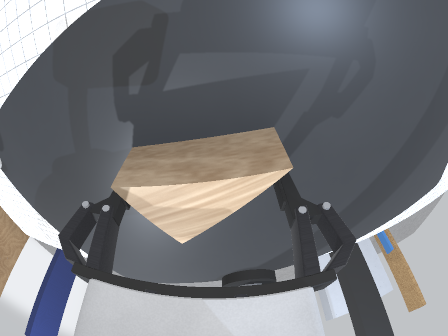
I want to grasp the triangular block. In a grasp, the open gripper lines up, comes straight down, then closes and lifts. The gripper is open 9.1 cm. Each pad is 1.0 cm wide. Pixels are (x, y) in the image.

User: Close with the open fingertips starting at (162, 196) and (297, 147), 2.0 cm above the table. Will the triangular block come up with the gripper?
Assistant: No
